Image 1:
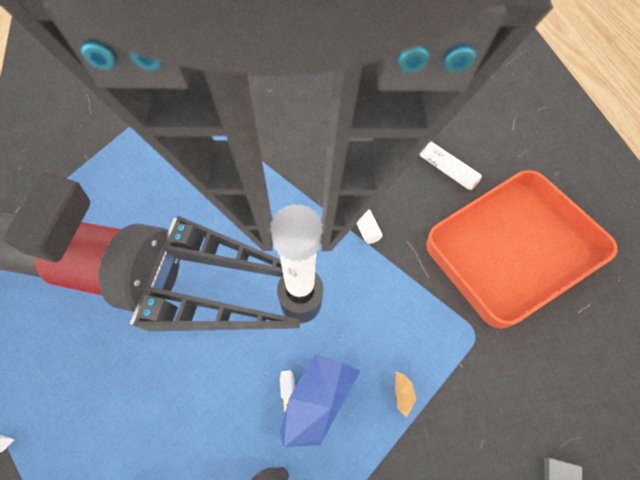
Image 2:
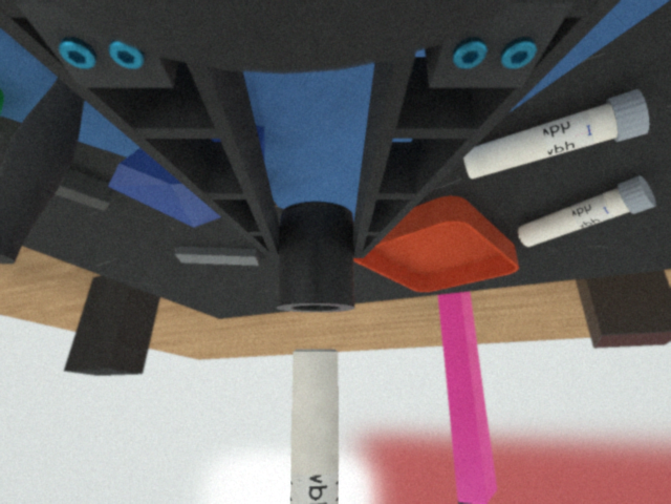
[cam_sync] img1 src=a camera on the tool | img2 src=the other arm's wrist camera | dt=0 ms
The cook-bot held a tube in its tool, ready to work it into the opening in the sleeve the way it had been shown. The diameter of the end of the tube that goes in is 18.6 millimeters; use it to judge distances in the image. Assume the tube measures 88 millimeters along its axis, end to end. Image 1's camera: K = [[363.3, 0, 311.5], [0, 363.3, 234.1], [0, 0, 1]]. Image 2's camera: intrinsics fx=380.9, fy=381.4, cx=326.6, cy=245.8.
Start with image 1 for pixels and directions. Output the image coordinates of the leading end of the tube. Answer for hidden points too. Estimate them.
x=299, y=282

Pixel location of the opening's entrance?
x=300, y=289

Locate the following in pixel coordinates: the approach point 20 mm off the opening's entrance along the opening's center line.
x=299, y=281

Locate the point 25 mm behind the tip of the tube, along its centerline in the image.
x=299, y=271

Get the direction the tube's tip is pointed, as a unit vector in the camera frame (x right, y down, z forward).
[-0.01, 0.40, 0.92]

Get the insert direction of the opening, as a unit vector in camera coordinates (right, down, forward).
[-0.01, 0.40, 0.92]

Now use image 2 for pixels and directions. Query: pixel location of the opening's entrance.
x=315, y=308

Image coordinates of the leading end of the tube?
x=315, y=349

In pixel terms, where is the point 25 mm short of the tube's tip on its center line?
x=315, y=415

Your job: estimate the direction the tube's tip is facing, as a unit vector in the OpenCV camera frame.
[0.00, -0.96, 0.27]

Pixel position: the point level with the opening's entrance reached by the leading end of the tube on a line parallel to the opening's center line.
x=315, y=308

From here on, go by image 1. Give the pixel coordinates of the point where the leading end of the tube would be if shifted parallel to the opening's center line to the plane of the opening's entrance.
x=300, y=289
